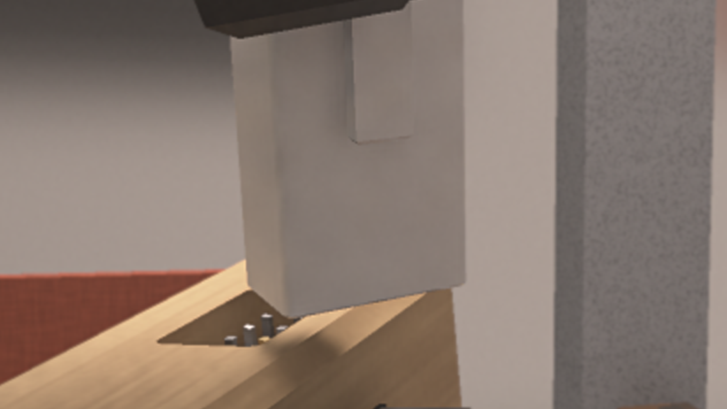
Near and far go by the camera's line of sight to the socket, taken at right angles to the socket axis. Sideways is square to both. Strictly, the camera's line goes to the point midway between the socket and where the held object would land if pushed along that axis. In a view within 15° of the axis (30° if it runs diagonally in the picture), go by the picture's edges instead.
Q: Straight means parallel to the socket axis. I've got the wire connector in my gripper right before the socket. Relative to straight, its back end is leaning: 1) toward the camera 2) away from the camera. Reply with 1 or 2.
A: 1

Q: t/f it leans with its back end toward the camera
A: true

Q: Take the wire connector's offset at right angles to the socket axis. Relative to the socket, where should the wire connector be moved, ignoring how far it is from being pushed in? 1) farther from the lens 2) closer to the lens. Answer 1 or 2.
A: 1

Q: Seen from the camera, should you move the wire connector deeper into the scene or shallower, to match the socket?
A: Deeper

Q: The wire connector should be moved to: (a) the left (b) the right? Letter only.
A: a

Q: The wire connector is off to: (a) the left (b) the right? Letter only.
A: b

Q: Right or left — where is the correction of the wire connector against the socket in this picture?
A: Left

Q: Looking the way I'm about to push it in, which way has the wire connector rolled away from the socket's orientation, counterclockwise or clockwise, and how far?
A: Clockwise, 42°.

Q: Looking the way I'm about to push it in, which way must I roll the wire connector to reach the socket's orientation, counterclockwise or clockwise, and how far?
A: Counterclockwise, 42°.

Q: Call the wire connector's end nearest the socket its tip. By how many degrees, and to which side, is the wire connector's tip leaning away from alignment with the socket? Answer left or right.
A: 3 degrees, left
